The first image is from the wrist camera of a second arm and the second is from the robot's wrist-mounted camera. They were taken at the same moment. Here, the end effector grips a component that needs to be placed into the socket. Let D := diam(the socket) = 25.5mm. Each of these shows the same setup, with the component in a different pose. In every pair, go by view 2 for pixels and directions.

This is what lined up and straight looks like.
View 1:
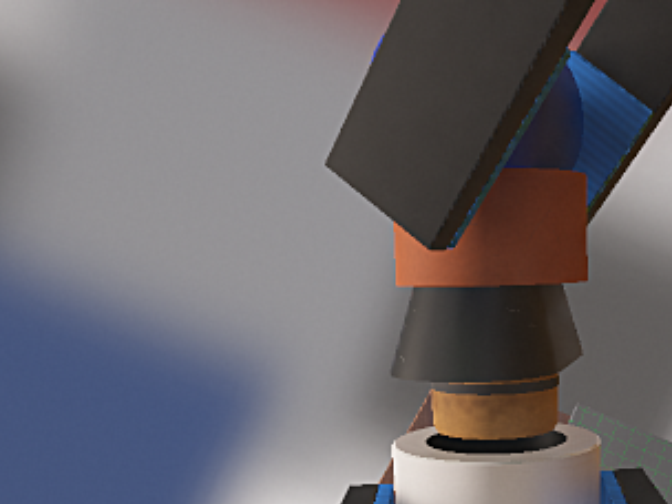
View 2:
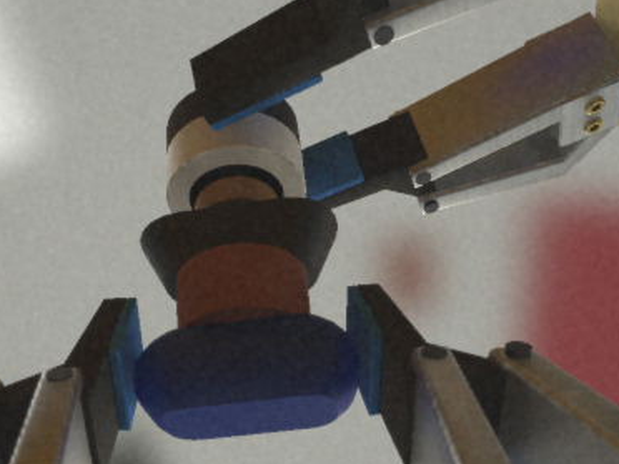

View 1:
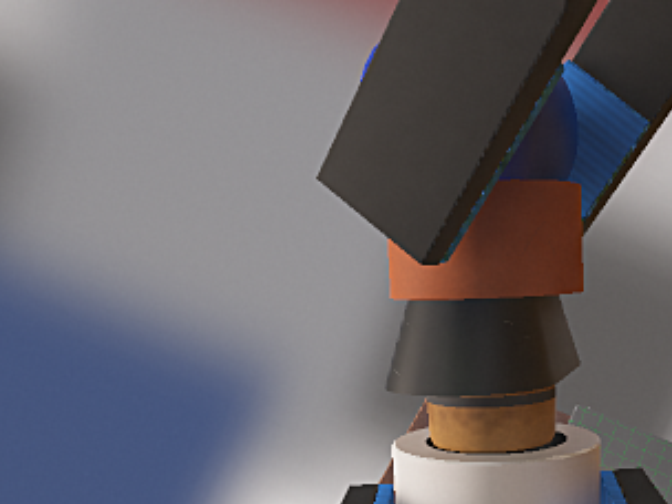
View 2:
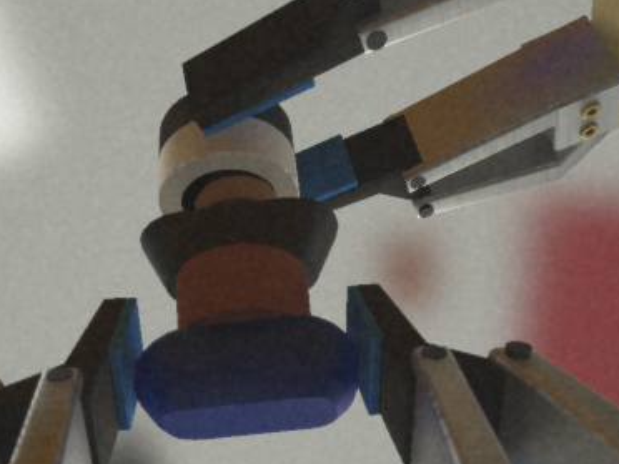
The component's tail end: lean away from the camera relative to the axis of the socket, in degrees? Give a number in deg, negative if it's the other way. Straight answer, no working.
1
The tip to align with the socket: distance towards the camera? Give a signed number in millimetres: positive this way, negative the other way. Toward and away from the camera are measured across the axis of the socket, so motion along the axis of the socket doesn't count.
0
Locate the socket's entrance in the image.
[229, 202]
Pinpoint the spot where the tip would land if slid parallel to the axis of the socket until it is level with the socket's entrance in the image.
[237, 202]
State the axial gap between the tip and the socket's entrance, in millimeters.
0 mm

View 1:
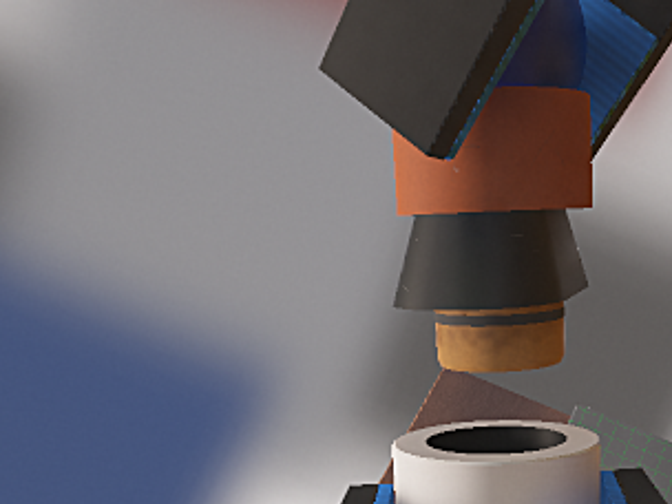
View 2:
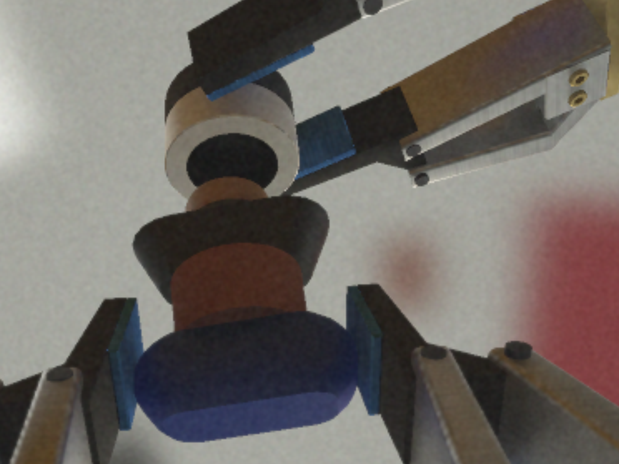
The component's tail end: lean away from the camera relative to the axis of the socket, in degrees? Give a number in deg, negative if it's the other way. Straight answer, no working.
0
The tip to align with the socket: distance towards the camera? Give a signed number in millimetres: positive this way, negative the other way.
-1
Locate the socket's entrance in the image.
[232, 167]
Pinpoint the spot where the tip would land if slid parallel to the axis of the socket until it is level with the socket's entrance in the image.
[225, 166]
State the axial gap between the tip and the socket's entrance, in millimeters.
14 mm

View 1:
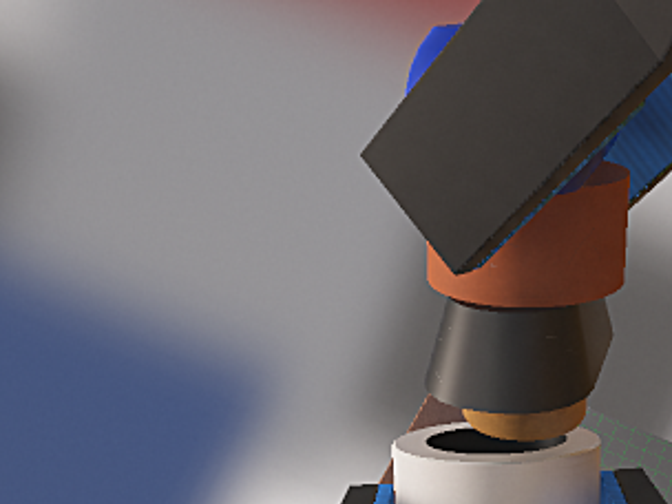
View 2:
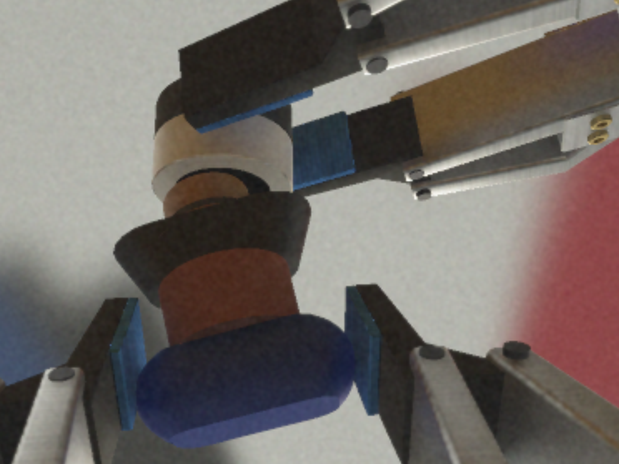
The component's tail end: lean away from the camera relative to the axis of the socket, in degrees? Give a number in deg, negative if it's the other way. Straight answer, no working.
-8
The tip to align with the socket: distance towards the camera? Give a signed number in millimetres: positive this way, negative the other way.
-4
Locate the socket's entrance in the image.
[222, 191]
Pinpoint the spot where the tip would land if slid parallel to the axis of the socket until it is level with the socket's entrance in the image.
[205, 184]
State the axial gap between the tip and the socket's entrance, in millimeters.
4 mm

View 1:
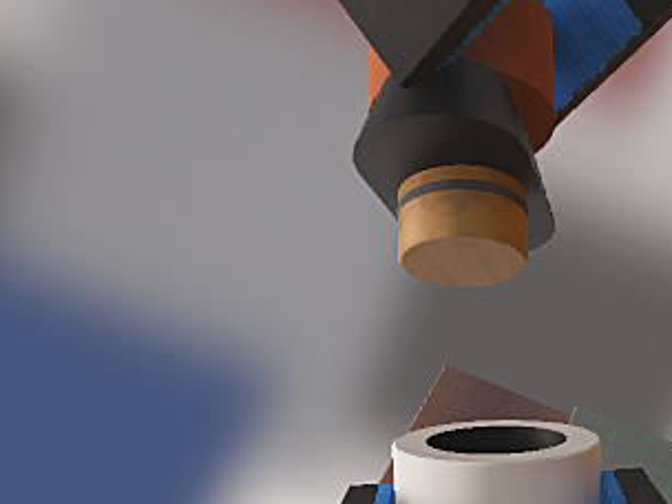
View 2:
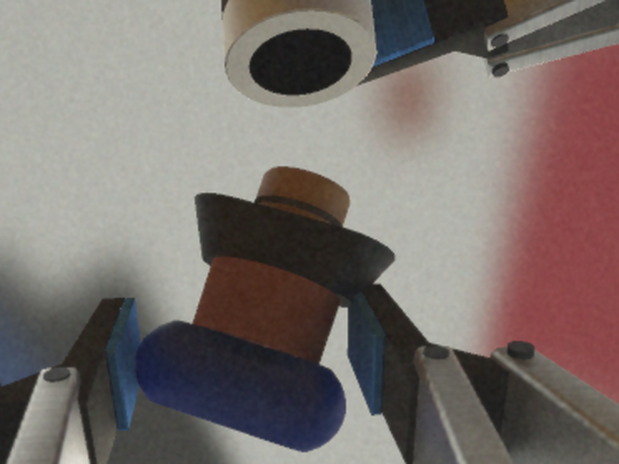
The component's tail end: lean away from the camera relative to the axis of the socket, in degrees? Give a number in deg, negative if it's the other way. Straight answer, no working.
5
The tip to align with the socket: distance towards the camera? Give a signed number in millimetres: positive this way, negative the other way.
5
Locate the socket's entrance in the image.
[300, 64]
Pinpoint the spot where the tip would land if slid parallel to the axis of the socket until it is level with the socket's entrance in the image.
[298, 78]
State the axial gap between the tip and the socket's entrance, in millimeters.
30 mm
